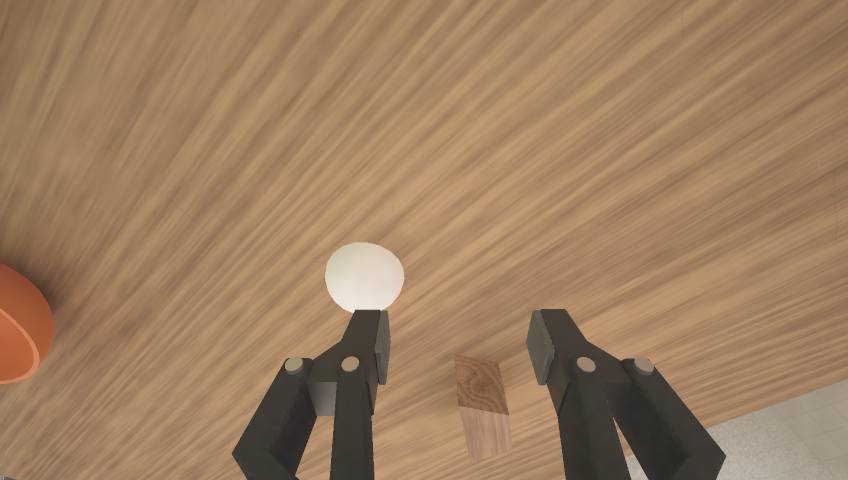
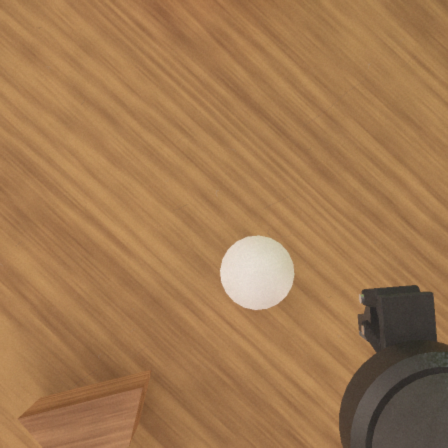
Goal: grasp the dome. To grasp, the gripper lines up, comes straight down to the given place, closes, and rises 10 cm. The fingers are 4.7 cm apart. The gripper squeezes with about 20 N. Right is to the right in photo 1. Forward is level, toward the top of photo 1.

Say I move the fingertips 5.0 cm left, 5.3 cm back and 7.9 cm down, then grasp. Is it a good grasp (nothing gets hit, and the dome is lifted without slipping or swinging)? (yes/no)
no

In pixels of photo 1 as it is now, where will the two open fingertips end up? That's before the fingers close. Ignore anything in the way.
(325, 290) and (401, 290)

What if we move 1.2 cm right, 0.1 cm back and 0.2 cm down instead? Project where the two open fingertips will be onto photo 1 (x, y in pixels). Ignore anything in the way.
(426, 324) and (562, 324)

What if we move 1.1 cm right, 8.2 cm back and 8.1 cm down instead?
(424, 322) and (495, 322)

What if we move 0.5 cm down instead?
(390, 315) and (525, 315)
